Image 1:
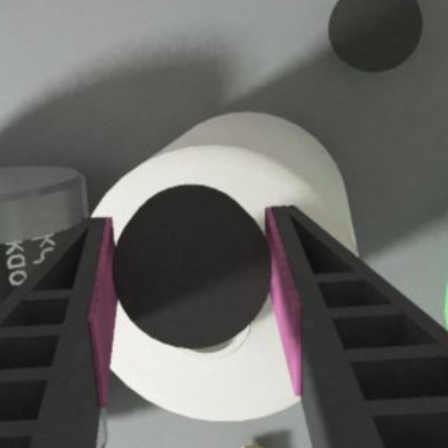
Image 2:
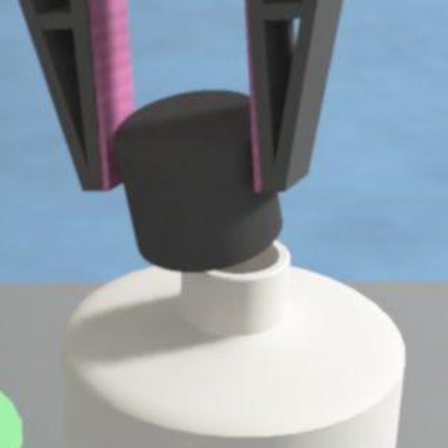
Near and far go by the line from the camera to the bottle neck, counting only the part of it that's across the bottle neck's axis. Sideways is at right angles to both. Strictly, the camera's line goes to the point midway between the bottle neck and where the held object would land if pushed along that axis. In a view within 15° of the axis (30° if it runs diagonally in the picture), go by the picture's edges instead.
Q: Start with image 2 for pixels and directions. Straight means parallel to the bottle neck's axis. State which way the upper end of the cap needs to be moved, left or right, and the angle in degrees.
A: Right, 11 degrees
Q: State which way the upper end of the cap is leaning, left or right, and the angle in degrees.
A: Left, 11 degrees
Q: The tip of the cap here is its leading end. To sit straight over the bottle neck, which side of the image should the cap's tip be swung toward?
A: Left
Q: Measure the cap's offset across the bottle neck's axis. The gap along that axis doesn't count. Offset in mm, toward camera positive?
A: 16.3 mm
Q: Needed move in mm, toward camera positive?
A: -16.3 mm
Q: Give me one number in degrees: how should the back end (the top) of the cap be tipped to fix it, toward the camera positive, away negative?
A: -4°
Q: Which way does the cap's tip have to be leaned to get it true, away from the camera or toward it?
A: Toward
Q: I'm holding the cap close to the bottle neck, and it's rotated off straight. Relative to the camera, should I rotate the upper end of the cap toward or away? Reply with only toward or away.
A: away
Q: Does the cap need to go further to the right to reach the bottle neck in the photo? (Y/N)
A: Y
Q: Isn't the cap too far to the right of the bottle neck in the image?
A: No
